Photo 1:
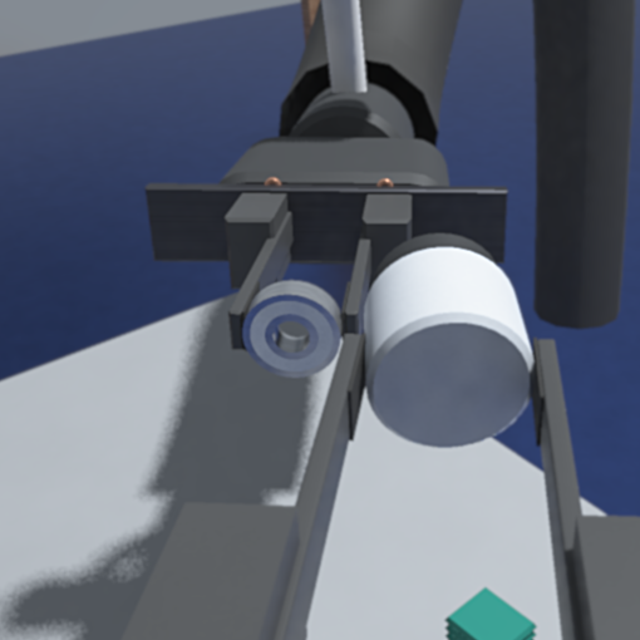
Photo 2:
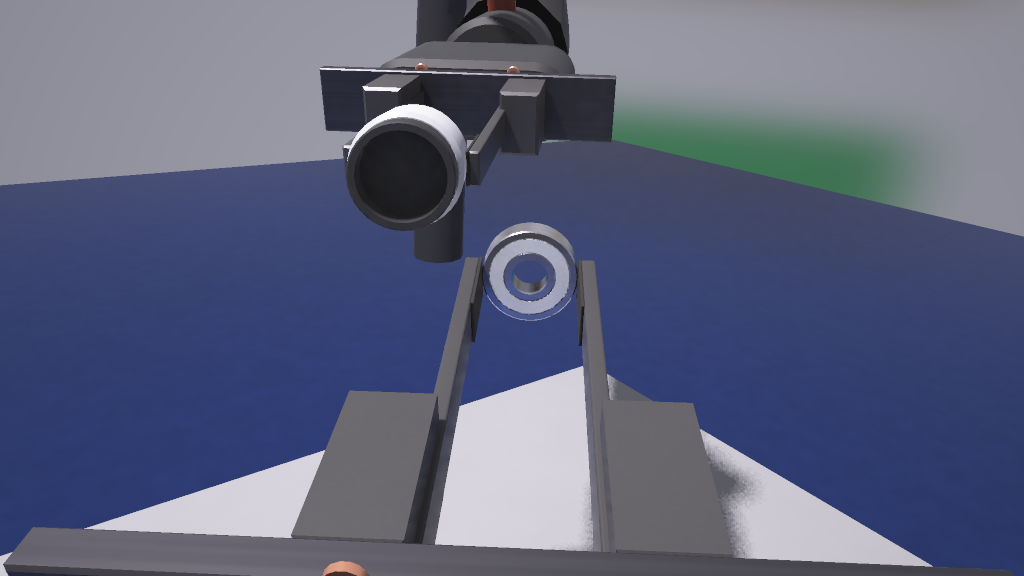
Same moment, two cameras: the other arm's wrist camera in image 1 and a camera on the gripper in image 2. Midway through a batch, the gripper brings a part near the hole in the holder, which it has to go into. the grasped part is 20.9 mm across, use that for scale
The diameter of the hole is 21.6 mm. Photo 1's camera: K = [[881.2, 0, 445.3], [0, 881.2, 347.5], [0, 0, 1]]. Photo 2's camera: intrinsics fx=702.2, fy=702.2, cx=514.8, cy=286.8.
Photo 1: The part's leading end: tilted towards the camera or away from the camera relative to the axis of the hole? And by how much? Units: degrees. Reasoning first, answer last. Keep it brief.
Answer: Leading end at [291, 337]
10 mm back along its center line: [297, 314]
If it were straight, that would be at [294, 312]
The difference has a component of 2.1 px away from the camera
At about 3.77 px/mm, that's 2.1 / 3.77 = 0.6 mm
Its rear end leans asin(0.6 / 10) = 3° that way, so its leading end points towards the camera
So: towards, 3°

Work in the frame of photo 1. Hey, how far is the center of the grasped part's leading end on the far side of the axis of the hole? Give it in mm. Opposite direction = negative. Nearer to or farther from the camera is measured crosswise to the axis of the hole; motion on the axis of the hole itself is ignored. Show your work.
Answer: Photo 1: leading end at [291, 337], hole at [436, 291]
Photo 2: leading end at [530, 267], hole at [400, 177]
Let g be the gap along the axis, d the offset away from photo 1's camera, and s the offset to the right in photo 1
s ≈ -29.7 mm
In photo 1 it looks -5.0 mm out along the axis: 0.53 g - 0.84 d - 0.14 s = -5.0
In photo 2 it looks -2.3 mm out along the axis: 0.22 g + 0.75 d + 0.62 s = -2.3
Solving: g = 11.4 mm, d = 18.1 mm
So: 18.1

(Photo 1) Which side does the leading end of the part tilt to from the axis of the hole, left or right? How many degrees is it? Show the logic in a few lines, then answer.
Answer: Leading end at [291, 337]
10 mm back along its center line: [297, 314]
If it were straight, that would be at [294, 312]
The difference has a component of 3.3 px right
At about 4.52 px/mm, that's 3.3 / 4.52 = 0.7 mm
Its rear end leans asin(0.7 / 10) = 4° that way, so its leading end points left
So: left, 4°
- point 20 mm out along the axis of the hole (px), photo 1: [429, 242]
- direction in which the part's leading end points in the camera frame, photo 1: [0.02, 0.53, -0.85]
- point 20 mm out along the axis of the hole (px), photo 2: [387, 194]
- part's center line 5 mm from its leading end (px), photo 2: [529, 275]
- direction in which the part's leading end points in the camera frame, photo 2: [0.05, -0.38, 0.93]
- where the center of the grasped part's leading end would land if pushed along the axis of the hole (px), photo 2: [528, 252]
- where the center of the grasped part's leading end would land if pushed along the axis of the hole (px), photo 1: [288, 369]
